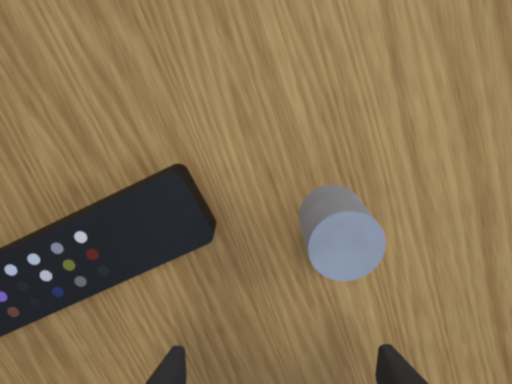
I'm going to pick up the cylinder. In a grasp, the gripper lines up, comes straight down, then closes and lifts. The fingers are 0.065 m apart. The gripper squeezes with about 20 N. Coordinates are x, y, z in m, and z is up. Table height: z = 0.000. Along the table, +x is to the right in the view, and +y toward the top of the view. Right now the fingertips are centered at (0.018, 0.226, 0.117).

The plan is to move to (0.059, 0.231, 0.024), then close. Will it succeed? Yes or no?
Yes

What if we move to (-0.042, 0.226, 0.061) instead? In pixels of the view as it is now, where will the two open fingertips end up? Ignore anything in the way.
(75, 278) and (214, 277)

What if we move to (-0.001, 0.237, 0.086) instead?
(149, 285) and (310, 284)

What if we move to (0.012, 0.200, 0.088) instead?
(186, 362) and (337, 361)

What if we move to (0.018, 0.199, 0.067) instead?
(204, 334) and (340, 333)

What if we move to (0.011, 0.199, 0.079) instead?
(186, 351) and (330, 350)

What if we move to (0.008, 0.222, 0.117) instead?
(158, 373) and (347, 371)

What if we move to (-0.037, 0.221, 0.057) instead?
(92, 282) and (226, 281)
